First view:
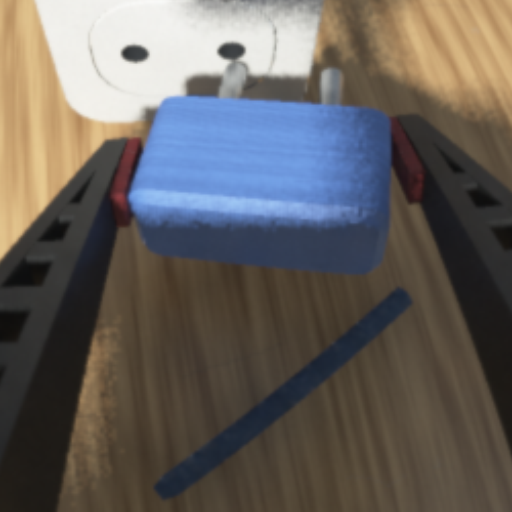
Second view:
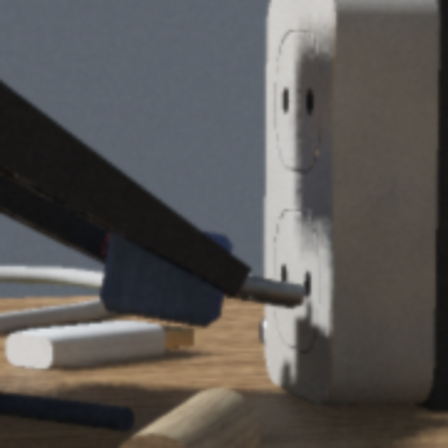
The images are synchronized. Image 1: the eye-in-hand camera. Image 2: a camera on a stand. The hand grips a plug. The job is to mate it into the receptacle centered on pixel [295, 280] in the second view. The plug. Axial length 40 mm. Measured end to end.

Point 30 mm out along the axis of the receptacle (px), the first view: (183, 187)
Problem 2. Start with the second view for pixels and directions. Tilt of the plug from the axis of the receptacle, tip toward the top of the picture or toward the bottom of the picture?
Down
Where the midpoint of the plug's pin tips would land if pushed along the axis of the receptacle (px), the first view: (282, 56)
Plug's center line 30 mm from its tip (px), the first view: (264, 192)
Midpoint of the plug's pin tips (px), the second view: (301, 297)
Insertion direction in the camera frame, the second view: [0.97, -0.01, 0.22]
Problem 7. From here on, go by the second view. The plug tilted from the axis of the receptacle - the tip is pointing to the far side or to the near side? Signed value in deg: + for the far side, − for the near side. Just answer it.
-12
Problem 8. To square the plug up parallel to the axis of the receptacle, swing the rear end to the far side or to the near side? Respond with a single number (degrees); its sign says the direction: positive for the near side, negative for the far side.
+12
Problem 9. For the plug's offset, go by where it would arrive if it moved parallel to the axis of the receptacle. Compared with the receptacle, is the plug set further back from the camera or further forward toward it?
Further forward
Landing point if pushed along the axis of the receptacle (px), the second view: (321, 297)
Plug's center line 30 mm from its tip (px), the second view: (154, 272)
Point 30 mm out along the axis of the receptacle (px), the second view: (154, 282)
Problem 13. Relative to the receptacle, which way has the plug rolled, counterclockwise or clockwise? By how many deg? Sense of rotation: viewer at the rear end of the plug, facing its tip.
Counterclockwise, 6°
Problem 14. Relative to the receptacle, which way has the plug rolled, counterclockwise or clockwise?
Counterclockwise
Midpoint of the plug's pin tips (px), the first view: (284, 72)
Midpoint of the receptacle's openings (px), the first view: (183, 52)
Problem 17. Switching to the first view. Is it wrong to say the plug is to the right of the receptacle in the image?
No
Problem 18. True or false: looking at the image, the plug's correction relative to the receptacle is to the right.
False
